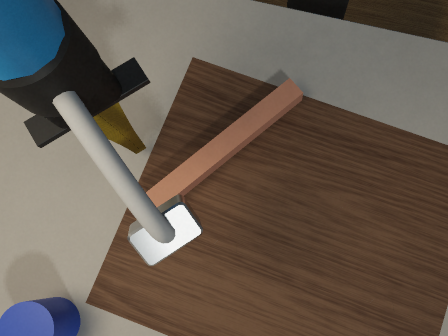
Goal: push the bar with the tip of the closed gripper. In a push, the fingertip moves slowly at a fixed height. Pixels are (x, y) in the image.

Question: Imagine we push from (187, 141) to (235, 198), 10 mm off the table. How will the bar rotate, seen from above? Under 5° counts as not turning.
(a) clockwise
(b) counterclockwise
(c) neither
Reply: b
